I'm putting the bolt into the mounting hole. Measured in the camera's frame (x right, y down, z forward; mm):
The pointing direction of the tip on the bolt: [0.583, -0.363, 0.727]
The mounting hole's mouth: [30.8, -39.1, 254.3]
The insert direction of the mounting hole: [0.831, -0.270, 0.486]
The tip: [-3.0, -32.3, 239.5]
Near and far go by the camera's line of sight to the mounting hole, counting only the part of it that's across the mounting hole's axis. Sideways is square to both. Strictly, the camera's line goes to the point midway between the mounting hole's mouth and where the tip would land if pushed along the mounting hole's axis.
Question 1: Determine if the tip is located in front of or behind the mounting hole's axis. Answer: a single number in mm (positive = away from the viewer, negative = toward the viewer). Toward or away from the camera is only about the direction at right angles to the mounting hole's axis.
4.3

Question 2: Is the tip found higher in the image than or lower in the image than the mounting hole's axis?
Higher

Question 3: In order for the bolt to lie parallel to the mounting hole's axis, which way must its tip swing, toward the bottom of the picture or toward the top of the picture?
Down

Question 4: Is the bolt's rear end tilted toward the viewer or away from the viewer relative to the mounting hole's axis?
Toward
